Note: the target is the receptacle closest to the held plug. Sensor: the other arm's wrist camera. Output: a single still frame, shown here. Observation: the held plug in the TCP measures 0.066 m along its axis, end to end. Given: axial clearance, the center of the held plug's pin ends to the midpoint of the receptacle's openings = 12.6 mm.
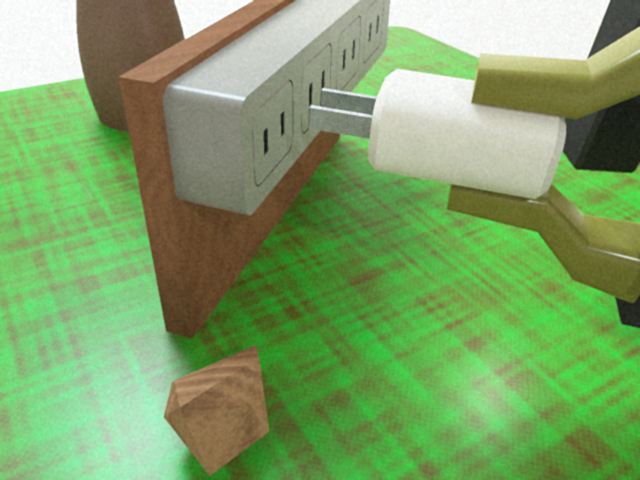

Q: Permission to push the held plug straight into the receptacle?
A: Not yet. Swing the held plug's rear end 5° toward the viewer, pivoting on its leading end. Move the held plug 0.0090 m toward the bottom of the picture and 0.0042 m away from the viewer. Then push it straight in.

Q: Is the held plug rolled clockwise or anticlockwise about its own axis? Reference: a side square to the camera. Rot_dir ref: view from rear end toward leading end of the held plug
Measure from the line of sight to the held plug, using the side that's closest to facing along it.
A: Anticlockwise
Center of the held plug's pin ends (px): (315, 107)
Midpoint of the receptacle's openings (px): (274, 132)
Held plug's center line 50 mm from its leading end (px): (493, 137)
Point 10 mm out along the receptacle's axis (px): (305, 138)
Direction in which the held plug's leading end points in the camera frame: [-0.97, -0.20, 0.17]
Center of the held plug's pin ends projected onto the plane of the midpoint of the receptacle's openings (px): (274, 100)
